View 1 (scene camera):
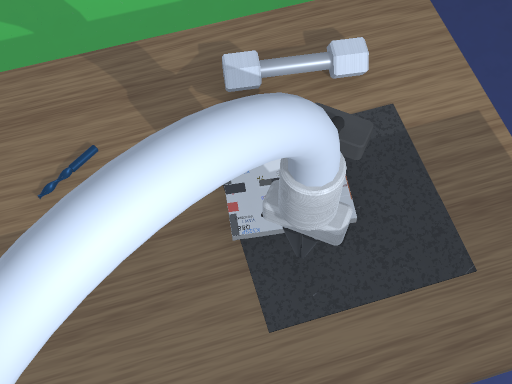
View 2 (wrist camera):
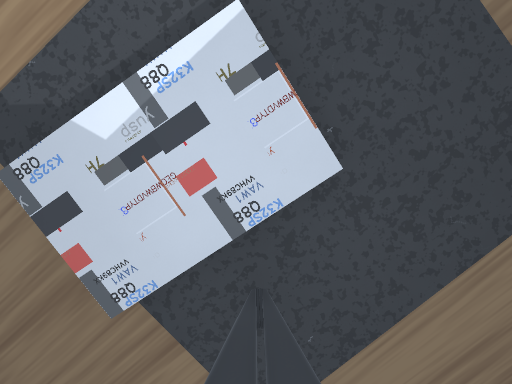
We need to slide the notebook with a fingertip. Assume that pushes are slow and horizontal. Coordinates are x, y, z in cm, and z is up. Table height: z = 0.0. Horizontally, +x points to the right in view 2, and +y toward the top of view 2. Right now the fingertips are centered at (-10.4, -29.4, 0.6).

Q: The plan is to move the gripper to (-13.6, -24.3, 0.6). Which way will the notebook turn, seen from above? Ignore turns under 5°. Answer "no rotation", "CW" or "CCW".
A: no rotation

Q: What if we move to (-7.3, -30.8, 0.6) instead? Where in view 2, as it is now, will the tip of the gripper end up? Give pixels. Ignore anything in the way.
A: (311, 314)
